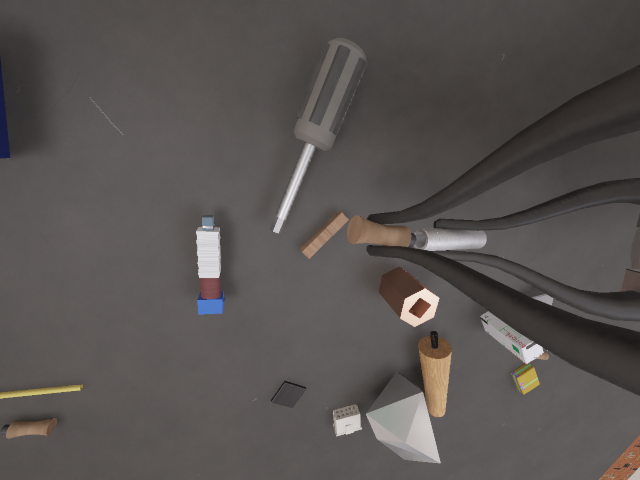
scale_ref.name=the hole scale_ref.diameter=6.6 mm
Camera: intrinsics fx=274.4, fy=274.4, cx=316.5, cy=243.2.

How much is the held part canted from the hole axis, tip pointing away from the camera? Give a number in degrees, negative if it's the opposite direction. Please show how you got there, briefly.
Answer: If it were straight, the held part would be seen about 47° from end-on
It's seen about 48° from end-on
Its rear end leans 48 - 47 = 1° further from the camera, so its tip points nearer to the camera
Final answer: -1
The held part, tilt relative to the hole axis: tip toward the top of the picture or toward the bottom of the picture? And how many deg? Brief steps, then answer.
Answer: Tip at [411, 240]
20 mm back along its center line: [371, 232]
If it were straight, that would be at [370, 241]
The difference has a component of 8.5 px toward the top of the picture
At about 2.6 px/mm, that's 8.5 / 2.6 = 3.3 mm
Its rear end leans asin(3.3 / 20) = 9° that way, so its tip points toward the bottom of the picture
Final answer: down, 9°
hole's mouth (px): [419, 240]
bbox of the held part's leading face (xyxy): [405, 232, 416, 247]
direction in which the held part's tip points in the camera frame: [0.91, 0.14, 0.40]
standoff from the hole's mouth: 4.7 mm
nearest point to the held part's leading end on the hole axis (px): [411, 240]
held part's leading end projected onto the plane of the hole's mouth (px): [419, 240]
